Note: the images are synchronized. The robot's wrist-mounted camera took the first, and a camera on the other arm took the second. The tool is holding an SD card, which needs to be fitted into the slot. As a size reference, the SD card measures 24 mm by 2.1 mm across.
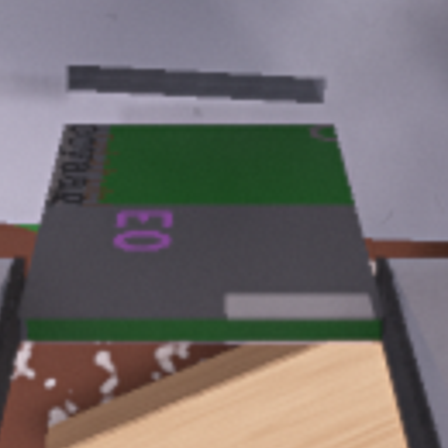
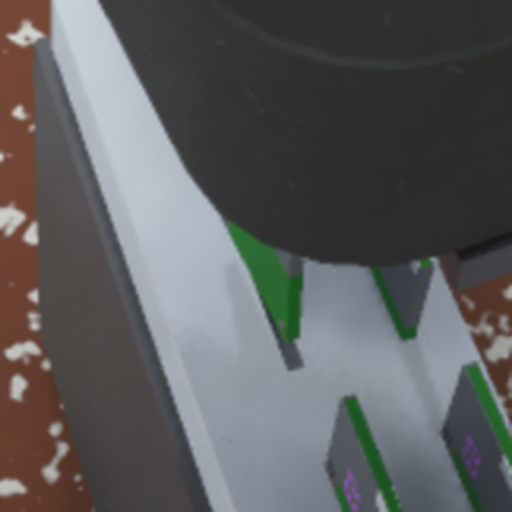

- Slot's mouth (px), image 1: [197, 84]
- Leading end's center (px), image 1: [199, 133]
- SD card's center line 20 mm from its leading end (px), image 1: [200, 241]
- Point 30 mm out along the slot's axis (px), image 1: [226, 224]
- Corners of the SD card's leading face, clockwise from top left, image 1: [64, 122], [333, 122], [333, 144], [65, 144]
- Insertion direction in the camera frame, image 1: [-0.07, -0.24, 0.97]
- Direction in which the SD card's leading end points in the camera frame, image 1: [0.00, -0.27, 0.96]
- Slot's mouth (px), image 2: [268, 297]
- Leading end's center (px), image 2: [257, 274]
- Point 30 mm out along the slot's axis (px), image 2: [286, 181]
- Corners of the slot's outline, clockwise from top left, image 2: [233, 229], [249, 225], [305, 367], [288, 371]
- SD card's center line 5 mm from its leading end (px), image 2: [258, 254]
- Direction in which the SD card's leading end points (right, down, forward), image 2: [-0.01, 0.65, 0.76]
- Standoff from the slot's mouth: 0.0071 m
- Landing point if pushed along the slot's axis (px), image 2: [254, 299]
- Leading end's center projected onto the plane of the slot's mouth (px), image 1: [193, 105]
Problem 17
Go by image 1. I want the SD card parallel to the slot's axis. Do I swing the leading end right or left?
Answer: Left
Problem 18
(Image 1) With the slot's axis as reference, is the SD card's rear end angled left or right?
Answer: Left
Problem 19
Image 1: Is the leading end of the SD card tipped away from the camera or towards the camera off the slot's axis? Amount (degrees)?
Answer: Towards, 1.1°
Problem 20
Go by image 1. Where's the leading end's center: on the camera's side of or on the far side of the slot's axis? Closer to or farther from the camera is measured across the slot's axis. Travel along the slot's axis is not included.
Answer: Far side
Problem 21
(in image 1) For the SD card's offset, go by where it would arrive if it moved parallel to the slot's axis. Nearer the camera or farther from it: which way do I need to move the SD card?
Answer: Nearer the camera.
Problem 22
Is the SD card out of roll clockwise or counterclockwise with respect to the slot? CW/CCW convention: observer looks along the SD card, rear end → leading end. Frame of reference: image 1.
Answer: Counterclockwise
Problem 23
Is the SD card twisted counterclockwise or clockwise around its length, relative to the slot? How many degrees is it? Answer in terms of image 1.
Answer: Counterclockwise, 4.6°
